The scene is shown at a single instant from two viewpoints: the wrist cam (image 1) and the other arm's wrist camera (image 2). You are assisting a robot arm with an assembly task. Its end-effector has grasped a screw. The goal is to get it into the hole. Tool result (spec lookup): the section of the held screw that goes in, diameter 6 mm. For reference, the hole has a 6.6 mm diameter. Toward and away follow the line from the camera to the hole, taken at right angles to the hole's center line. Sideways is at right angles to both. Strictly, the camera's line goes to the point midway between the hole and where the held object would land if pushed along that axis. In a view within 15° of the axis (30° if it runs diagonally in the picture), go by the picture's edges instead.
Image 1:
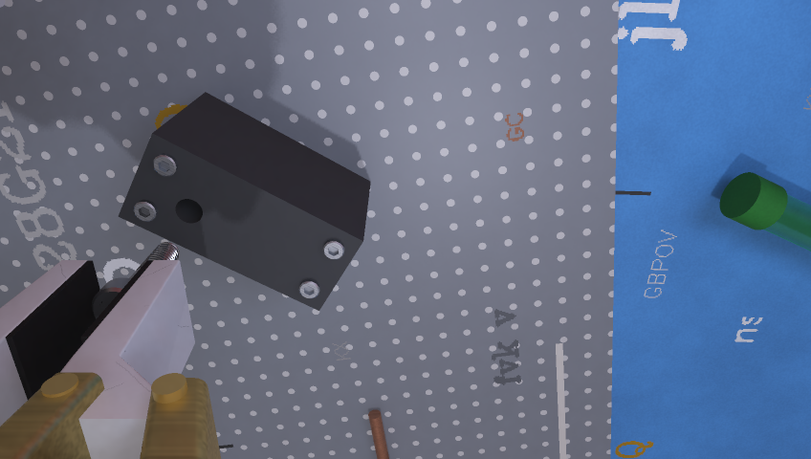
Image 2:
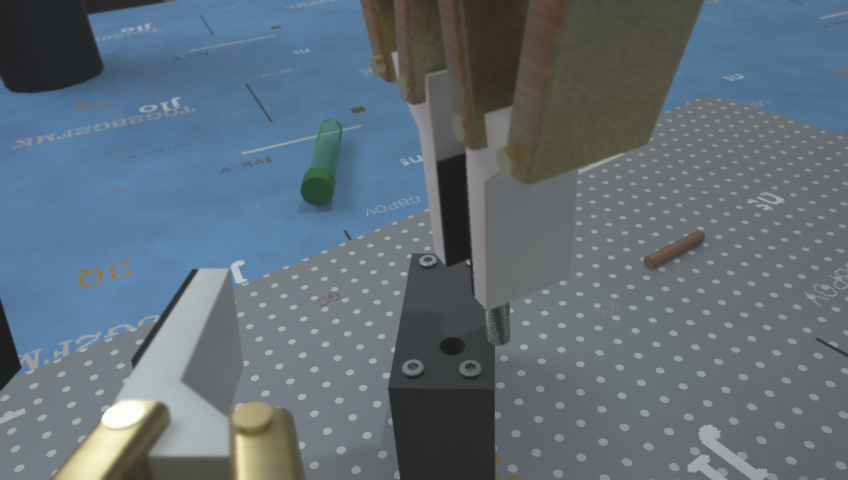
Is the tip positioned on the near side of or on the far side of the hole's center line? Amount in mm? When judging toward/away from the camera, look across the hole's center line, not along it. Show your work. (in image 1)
Image 1: tip at (168, 252), hole at (189, 211)
Image 2: tip at (498, 338), hole at (452, 346)
Let g be the gap along the axis, d the offset away from image 1's camera, and s the offset to the right in image 1
s ≈ 2.0 mm
In image 1 it looks 11.2 mm out along the axis: 0.53 g + 0.85 d - 0.01 s = 11.2
In image 2 it looks 1.3 mm out along the axis: 0.74 g - 0.17 d + 0.65 s = 1.3
Solving: g = 2.7 mm, d = 11.5 mm
Final answer: 11.5 mm to the far side
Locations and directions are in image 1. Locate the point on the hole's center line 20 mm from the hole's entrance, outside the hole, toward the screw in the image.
(158, 250)
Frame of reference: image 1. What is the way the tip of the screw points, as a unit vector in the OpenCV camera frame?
[0.00, -0.42, 0.91]
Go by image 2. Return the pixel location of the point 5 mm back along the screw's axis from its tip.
(498, 323)
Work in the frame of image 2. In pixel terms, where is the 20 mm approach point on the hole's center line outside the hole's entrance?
(448, 282)
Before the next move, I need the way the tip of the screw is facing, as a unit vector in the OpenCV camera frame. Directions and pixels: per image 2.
[0.09, 0.83, 0.55]
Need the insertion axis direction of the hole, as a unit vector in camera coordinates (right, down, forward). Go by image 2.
[0.06, 0.84, 0.54]
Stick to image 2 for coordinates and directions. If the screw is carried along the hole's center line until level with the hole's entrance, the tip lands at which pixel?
(499, 346)
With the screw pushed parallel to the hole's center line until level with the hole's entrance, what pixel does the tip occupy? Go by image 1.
(172, 246)
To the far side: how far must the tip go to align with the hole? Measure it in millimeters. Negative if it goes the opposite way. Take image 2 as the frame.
0.6
